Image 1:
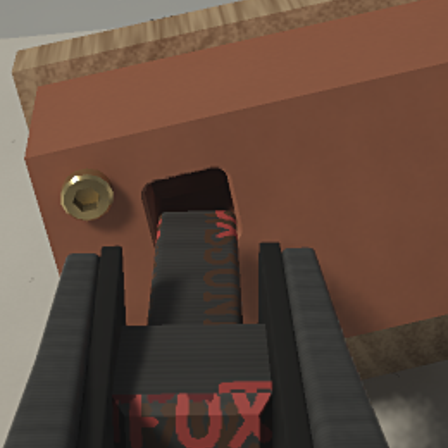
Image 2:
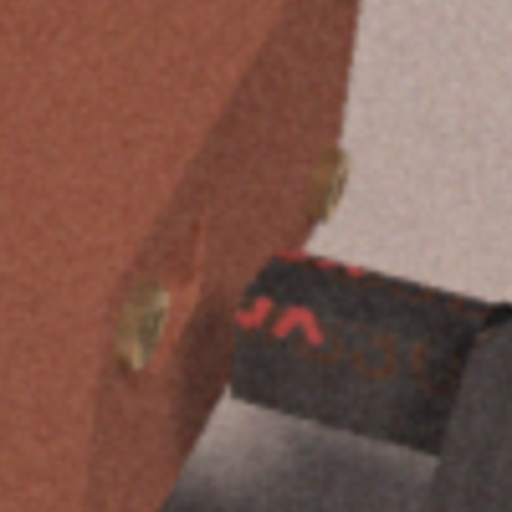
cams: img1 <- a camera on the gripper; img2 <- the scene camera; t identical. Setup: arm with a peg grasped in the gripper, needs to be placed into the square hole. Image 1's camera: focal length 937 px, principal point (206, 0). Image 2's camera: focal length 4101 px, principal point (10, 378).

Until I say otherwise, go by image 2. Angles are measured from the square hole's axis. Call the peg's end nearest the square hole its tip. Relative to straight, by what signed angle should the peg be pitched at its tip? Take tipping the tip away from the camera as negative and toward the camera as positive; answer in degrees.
+7°

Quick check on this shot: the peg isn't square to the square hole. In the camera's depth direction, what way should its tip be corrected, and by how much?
Toward the camera, 7°

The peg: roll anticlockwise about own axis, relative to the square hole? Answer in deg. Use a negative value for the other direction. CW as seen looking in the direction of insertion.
-11

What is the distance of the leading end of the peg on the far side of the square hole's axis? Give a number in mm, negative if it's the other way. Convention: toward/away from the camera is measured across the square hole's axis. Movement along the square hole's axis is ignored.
0.5
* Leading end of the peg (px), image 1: (198, 246)
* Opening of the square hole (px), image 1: (192, 212)
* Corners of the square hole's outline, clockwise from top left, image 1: (142, 185), (225, 166), (241, 238), (160, 257)
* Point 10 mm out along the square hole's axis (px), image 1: (200, 264)
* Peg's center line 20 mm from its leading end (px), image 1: (195, 362)
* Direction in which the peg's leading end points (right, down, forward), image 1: [0.00, -0.23, 0.97]
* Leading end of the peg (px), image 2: (259, 322)
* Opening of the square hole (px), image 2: (179, 288)
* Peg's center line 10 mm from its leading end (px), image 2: (404, 362)
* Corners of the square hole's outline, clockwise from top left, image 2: (209, 192), (196, 300), (148, 385), (160, 276)
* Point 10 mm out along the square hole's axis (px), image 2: (325, 333)
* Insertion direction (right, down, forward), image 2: [-0.93, -0.29, 0.24]
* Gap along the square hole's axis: 5.6 mm
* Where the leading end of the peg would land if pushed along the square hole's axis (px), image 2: (177, 297)
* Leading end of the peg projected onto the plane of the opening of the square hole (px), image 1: (193, 218)

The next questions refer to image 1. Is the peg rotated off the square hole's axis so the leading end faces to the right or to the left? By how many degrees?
5 deg right

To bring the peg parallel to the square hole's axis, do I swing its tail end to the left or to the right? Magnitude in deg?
5 deg right
